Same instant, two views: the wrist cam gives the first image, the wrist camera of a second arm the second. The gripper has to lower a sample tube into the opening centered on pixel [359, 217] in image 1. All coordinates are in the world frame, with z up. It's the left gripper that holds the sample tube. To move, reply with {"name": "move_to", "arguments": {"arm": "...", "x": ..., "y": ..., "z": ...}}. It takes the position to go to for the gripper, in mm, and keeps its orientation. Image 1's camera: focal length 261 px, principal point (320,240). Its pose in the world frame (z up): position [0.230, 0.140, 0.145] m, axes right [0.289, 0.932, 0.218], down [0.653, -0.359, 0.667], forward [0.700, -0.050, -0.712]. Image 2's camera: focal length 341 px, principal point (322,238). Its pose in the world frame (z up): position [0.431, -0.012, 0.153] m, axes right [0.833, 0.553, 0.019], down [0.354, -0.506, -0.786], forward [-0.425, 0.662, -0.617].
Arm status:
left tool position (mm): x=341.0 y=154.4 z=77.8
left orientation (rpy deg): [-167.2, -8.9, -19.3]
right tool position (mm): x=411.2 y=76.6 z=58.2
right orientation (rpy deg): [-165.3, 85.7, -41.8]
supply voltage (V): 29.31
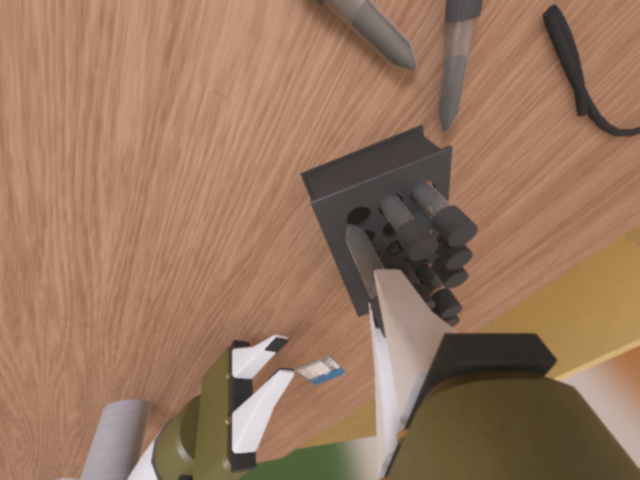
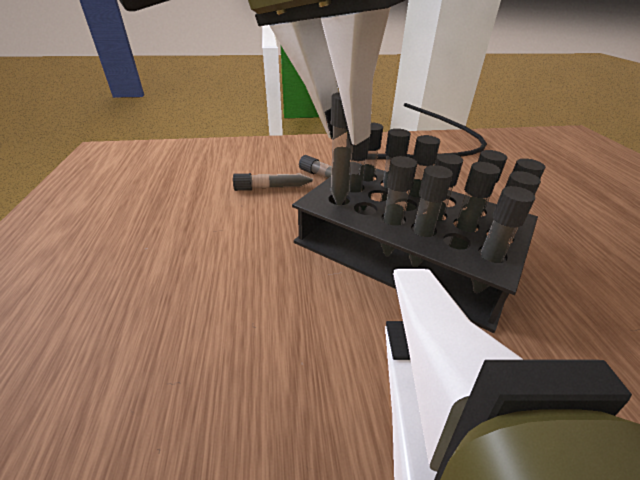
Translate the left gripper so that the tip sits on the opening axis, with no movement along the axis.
{"name": "move_to", "arguments": {"arm": "left", "x": 337.4, "y": 160.9, "z": 77.8}}

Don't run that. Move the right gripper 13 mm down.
{"name": "move_to", "arguments": {"arm": "right", "x": 411.2, "y": 76.6, "z": 45.2}}
